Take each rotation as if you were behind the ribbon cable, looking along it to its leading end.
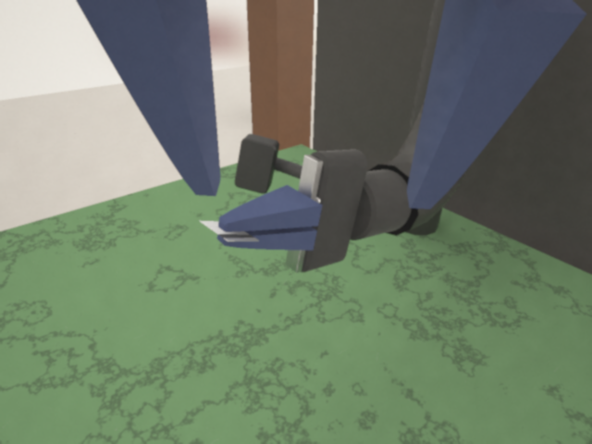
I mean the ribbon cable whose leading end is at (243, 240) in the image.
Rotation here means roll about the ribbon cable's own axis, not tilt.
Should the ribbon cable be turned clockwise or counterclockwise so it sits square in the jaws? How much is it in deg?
Clockwise, 13 degrees
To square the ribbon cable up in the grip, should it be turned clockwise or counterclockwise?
Clockwise
